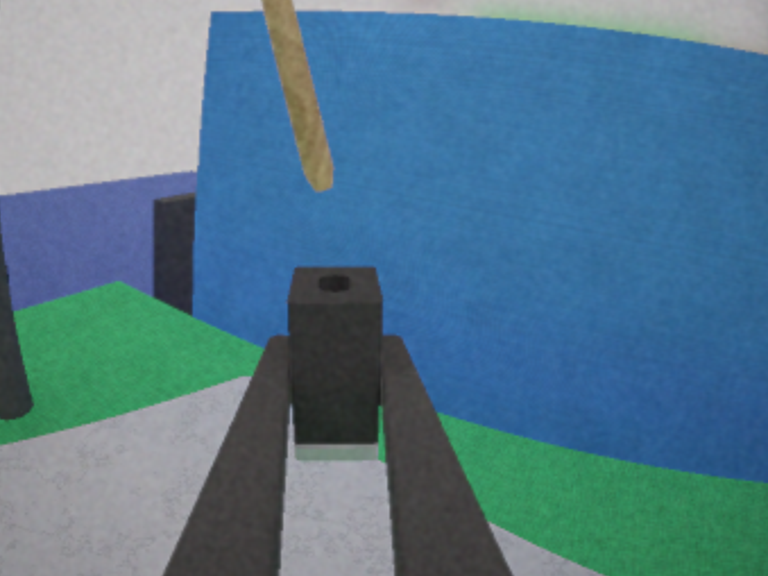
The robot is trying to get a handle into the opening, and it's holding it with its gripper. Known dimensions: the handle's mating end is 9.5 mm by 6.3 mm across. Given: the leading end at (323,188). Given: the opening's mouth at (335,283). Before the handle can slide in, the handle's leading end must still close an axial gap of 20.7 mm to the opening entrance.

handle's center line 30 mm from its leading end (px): (288,50)
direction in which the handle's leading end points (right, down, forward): [0.24, 0.96, 0.16]
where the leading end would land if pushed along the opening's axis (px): (324,279)
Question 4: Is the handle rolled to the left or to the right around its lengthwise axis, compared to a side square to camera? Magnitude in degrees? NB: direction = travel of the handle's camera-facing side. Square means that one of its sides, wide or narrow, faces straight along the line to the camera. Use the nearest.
right, 3°
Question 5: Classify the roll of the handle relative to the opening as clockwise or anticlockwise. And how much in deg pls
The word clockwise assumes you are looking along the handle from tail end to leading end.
anticlockwise, 7°
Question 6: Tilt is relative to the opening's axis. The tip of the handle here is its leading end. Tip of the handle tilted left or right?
Right
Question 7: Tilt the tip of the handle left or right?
Left
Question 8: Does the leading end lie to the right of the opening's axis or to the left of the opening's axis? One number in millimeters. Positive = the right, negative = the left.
-2.4
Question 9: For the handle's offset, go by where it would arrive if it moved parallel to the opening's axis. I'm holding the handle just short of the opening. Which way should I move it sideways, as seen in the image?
Right.
